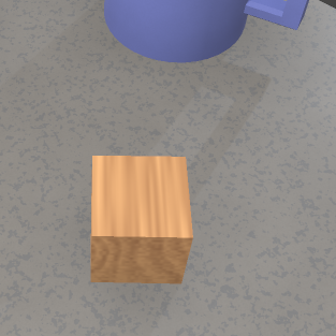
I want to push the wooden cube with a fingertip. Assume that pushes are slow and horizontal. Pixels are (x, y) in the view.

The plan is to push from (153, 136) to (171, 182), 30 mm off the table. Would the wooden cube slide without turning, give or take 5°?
No
